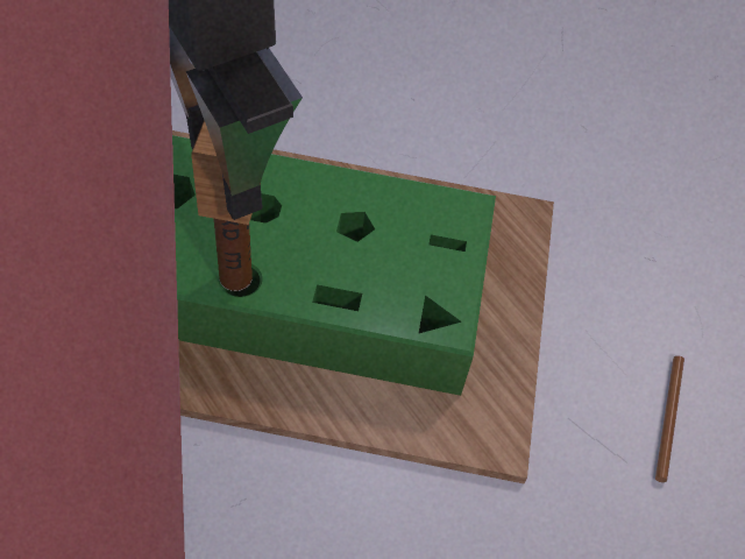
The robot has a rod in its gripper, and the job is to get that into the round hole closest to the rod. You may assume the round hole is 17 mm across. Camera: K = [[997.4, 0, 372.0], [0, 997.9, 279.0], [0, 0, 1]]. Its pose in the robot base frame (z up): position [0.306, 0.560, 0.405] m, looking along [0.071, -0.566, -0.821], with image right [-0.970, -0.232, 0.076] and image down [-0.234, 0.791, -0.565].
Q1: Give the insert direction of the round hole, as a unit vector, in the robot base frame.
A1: [0.00, 0.00, -1.00]

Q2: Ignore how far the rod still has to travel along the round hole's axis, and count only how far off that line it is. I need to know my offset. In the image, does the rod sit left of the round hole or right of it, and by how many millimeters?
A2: Left of it, 2 mm

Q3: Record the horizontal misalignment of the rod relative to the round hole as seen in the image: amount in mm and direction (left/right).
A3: 2 mm left

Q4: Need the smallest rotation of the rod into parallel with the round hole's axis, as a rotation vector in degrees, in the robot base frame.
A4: [0, 0, 0]

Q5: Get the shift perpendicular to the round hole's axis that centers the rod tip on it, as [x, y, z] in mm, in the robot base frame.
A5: [-1.7, -1.3, 0.0]

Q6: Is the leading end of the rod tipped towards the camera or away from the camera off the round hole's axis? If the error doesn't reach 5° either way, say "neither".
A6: neither

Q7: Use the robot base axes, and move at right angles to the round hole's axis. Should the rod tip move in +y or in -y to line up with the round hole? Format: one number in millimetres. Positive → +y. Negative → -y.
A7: -1

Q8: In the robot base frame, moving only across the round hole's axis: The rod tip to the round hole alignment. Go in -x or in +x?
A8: -x

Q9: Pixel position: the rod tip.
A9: (235, 277)

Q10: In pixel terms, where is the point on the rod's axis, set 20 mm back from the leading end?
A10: (233, 249)

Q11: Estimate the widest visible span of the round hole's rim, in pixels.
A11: 39 px

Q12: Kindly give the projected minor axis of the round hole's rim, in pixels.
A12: 32 px

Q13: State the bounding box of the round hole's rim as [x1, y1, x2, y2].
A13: [221, 263, 259, 295]

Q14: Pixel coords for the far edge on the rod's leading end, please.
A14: (235, 264)

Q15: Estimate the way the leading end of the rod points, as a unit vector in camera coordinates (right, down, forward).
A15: [-0.07, 0.57, 0.82]

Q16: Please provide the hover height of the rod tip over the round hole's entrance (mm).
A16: 2 mm

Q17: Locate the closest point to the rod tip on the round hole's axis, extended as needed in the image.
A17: (240, 276)

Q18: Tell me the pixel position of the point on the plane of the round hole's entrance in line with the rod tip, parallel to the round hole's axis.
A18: (235, 280)
